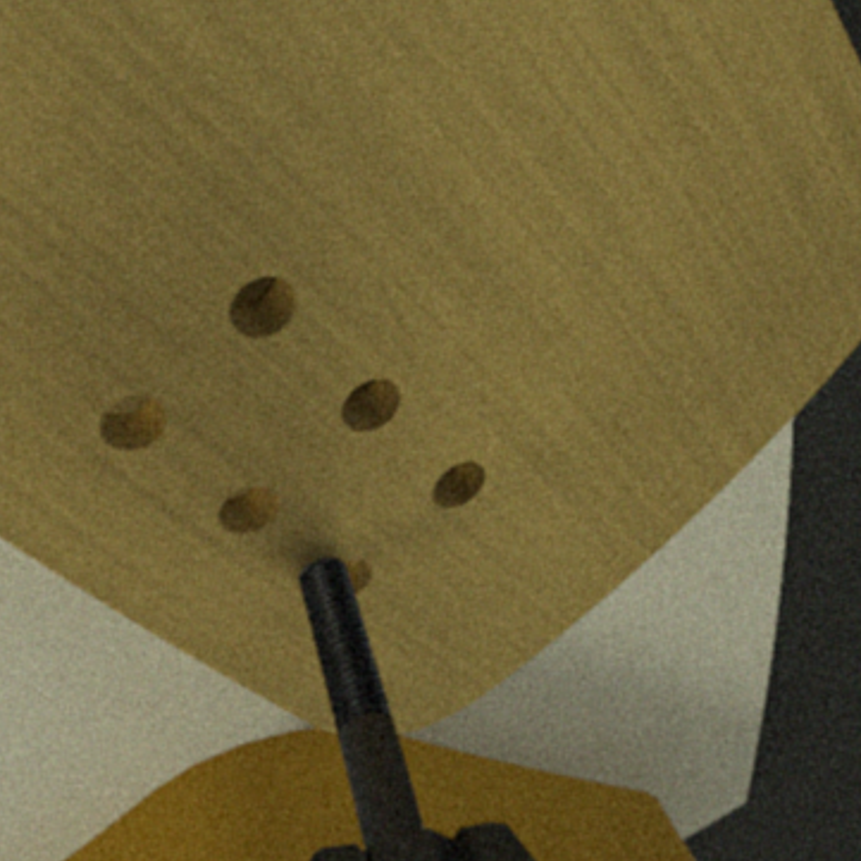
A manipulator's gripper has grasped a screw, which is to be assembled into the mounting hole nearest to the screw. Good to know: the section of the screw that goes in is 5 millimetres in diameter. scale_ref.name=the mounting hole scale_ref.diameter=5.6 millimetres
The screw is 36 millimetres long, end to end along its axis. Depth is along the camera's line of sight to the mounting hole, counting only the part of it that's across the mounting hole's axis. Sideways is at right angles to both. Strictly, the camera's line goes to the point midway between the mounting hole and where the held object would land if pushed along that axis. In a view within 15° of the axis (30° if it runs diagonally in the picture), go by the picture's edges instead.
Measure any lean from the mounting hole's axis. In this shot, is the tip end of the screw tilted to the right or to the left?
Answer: It's tilted to the right.
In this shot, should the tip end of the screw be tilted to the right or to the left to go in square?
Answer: It should be tilted to the left.
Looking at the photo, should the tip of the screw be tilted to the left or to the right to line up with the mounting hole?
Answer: To the left.
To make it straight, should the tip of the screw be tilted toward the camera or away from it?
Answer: The tip should be tilted 2° away from the camera.
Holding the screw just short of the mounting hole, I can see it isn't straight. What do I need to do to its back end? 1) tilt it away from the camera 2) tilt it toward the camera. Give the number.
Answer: 2
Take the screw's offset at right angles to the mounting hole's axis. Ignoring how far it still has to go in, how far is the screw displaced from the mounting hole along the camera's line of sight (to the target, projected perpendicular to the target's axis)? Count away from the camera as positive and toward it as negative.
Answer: -3 mm
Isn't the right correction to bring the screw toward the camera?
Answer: No
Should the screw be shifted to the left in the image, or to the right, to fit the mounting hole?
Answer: It should be shifted to the right.
